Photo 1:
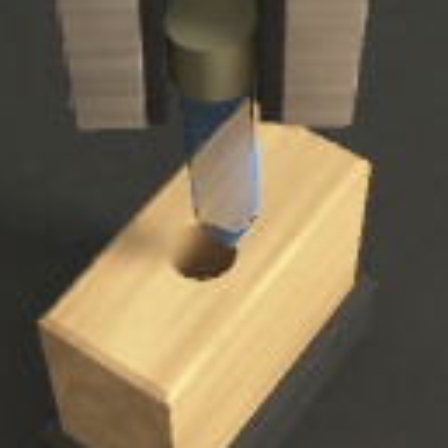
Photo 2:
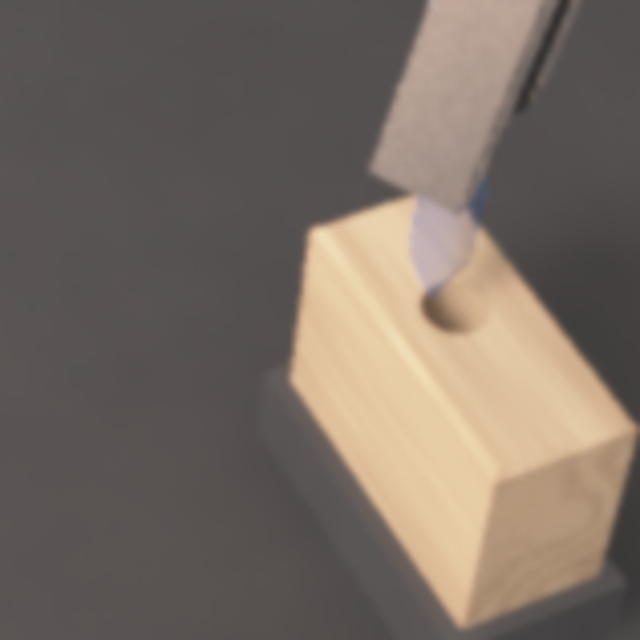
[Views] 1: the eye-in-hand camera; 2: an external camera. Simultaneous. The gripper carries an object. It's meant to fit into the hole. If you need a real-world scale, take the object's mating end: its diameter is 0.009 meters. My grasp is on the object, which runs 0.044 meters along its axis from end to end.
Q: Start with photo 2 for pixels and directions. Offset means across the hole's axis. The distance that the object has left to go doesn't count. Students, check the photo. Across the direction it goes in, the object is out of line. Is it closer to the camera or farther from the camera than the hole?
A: Closer
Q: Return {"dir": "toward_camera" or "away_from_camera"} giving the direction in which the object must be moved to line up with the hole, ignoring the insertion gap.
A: {"dir": "away_from_camera"}
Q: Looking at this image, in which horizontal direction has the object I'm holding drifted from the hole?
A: To the left.
